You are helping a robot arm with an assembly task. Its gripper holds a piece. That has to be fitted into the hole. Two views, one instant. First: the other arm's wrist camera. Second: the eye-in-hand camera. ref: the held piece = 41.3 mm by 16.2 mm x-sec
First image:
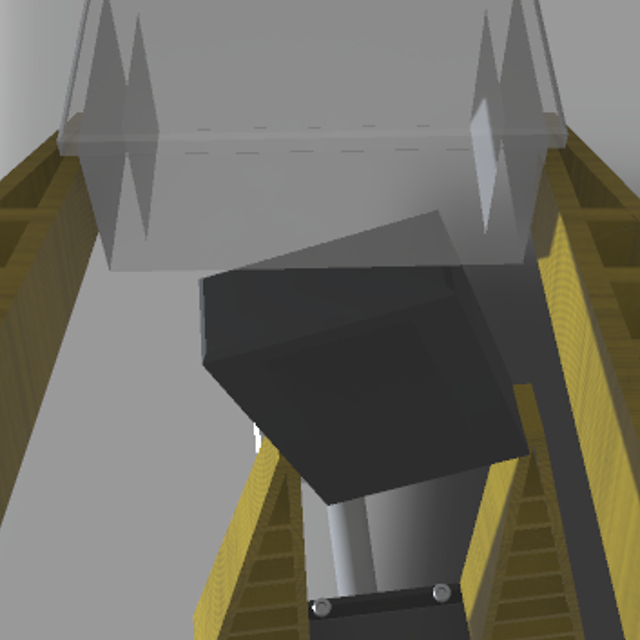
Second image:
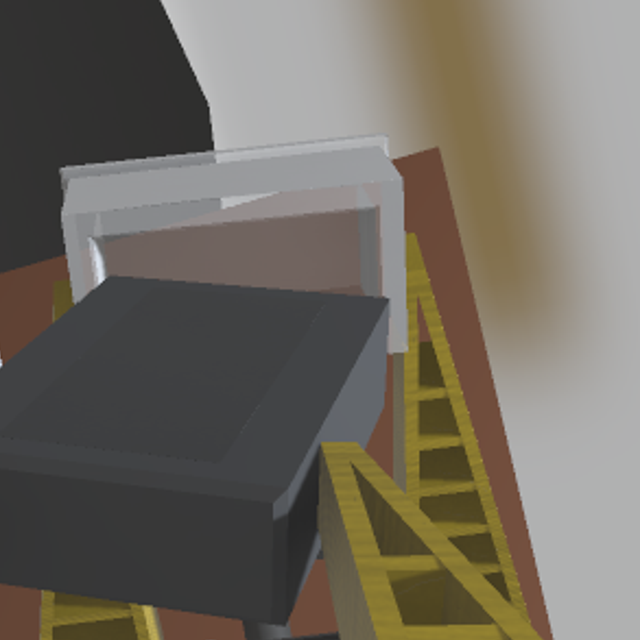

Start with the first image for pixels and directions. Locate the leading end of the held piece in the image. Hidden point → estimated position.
(318, 282)
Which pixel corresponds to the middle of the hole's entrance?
(316, 183)
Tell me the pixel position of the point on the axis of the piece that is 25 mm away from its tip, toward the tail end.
(365, 355)
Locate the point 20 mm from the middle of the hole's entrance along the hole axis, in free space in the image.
(317, 266)
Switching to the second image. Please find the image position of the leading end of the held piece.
(247, 337)
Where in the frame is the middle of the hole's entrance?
(239, 285)
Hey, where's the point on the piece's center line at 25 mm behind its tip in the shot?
(198, 400)
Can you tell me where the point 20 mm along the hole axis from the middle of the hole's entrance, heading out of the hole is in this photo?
(246, 327)
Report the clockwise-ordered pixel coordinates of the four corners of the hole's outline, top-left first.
(92, 240), (375, 209), (380, 329), (108, 357)
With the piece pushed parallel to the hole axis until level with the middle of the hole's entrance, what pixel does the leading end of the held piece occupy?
(238, 285)
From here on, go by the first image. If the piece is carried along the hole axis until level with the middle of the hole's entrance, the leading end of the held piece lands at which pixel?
(316, 182)
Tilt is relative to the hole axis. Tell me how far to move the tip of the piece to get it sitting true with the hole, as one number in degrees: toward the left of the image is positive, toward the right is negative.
-18.2°
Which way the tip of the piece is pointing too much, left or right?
It points too much to the left.
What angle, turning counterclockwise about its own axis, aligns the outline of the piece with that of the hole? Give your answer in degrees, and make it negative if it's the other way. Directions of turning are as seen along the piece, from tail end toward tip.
5.1
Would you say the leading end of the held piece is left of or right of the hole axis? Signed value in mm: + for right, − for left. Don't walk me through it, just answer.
0
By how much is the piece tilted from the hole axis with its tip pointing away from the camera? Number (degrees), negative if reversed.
-2.0
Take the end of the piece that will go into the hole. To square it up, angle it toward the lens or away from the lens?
Away from the lens
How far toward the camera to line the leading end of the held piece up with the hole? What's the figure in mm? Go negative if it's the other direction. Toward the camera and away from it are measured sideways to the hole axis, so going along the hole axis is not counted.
0
